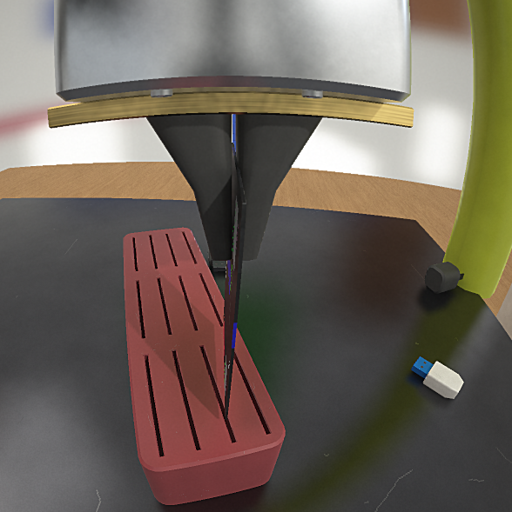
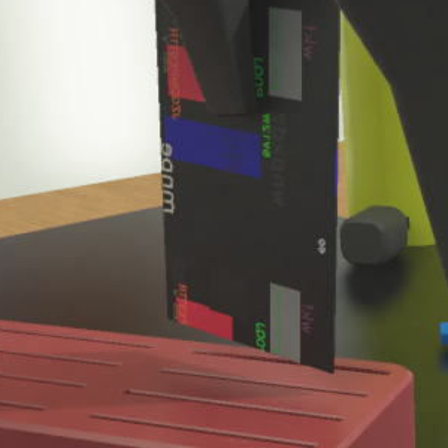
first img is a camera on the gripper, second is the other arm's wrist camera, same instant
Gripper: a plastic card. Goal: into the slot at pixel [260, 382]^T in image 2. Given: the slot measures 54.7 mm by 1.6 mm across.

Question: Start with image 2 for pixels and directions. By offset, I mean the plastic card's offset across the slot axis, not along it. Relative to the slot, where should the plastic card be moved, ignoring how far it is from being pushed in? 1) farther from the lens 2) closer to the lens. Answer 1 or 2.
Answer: 2
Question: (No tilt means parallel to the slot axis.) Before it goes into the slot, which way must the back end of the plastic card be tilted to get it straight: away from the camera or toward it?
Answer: The back end must be tilted 2° away from the camera.
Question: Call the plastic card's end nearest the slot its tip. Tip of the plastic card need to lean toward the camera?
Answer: Yes
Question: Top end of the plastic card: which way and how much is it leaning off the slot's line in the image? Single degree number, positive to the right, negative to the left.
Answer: 4°
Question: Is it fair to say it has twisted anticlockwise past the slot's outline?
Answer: No
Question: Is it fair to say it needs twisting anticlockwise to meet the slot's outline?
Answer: Yes
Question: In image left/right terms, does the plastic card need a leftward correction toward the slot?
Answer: No
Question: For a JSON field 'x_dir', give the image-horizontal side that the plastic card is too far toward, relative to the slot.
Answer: left
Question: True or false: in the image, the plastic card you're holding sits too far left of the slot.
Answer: True
